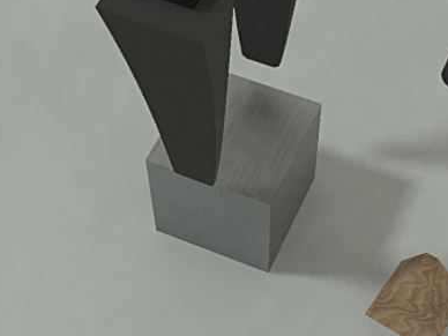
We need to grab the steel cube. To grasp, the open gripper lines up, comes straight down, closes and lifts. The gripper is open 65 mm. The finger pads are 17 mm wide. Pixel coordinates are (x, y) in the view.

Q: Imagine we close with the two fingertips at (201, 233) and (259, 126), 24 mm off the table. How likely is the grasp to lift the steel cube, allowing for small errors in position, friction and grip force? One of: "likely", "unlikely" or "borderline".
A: borderline
